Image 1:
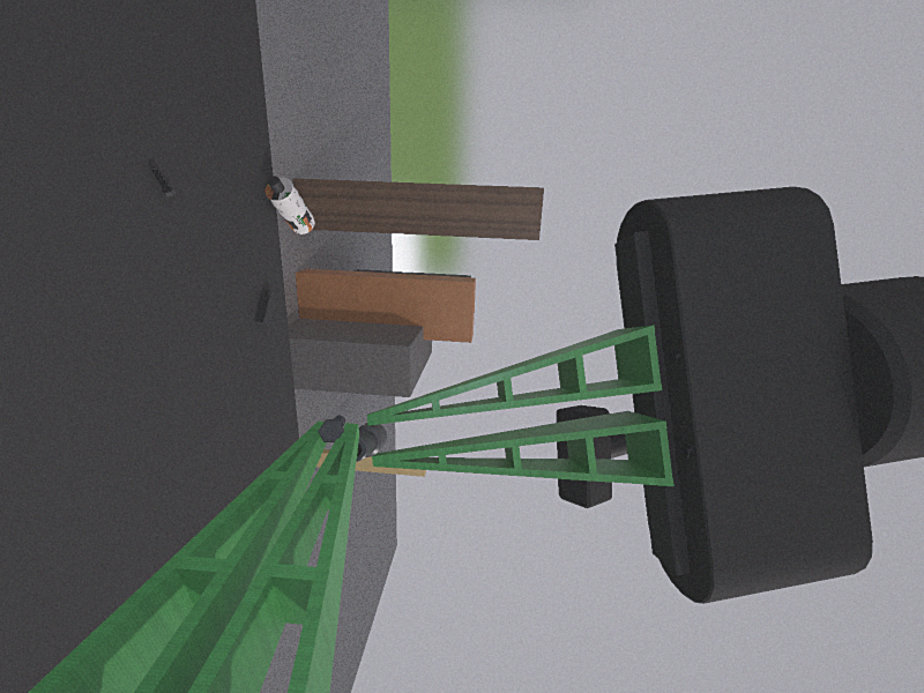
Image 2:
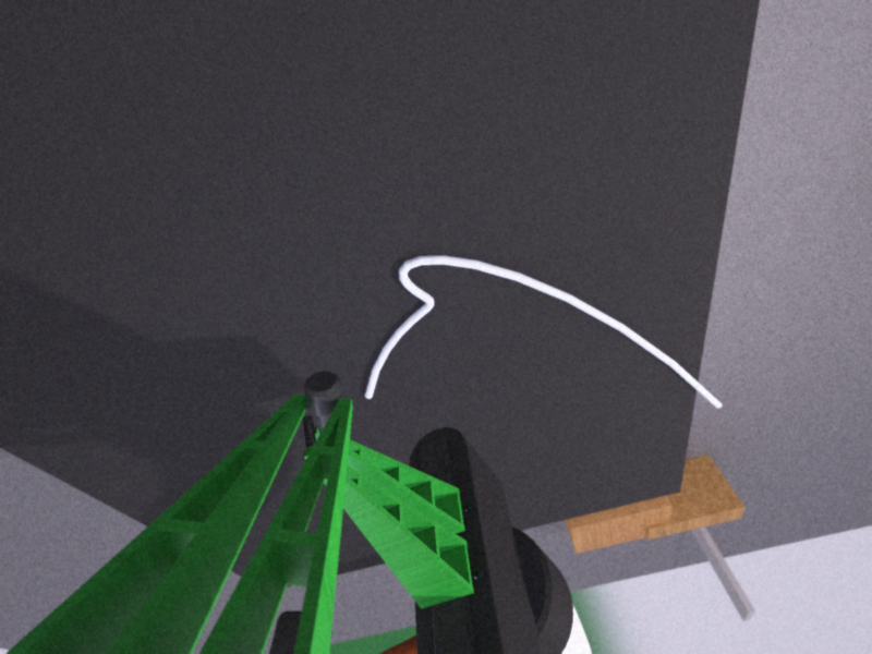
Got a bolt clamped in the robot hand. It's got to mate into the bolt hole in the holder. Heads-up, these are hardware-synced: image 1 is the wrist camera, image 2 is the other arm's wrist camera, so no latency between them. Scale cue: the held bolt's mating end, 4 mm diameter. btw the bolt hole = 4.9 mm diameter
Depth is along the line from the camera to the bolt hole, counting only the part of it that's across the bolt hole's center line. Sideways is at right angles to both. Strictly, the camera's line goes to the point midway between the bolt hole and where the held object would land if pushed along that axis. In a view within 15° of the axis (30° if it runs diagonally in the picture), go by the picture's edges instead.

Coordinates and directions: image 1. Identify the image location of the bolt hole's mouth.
(354, 449)
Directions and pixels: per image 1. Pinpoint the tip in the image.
(339, 421)
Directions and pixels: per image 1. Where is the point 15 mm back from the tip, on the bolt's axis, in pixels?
(332, 429)
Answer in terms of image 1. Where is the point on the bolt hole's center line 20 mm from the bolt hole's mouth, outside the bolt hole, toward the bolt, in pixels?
(333, 465)
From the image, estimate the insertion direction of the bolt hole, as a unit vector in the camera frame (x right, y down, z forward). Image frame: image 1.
[0.05, 0.02, 1.00]
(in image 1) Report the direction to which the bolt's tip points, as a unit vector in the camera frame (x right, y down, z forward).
[-0.14, 0.01, 0.99]
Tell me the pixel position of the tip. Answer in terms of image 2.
(307, 418)
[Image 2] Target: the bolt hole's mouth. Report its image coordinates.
(331, 428)
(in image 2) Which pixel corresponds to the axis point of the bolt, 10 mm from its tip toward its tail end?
(310, 439)
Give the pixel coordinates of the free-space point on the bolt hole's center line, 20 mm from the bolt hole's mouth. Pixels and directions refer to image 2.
(337, 461)
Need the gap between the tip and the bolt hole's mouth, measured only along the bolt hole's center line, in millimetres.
0.5 mm
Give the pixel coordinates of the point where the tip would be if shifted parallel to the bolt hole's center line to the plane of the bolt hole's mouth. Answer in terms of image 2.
(307, 417)
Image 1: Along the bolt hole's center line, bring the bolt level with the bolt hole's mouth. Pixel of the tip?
(340, 420)
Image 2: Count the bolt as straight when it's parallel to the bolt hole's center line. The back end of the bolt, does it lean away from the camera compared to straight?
No
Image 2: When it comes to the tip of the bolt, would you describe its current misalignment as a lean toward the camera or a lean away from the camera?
Away
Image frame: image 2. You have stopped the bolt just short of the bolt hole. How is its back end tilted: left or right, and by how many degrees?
Left, 3°
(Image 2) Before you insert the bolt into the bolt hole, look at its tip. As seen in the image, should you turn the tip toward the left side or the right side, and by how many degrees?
The left side, 3 degrees
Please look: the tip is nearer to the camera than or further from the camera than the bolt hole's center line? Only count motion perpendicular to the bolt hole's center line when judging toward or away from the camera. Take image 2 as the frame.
further
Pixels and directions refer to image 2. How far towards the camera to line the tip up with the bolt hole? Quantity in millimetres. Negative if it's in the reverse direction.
8.0
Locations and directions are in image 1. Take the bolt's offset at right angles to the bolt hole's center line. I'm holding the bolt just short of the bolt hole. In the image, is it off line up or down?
up
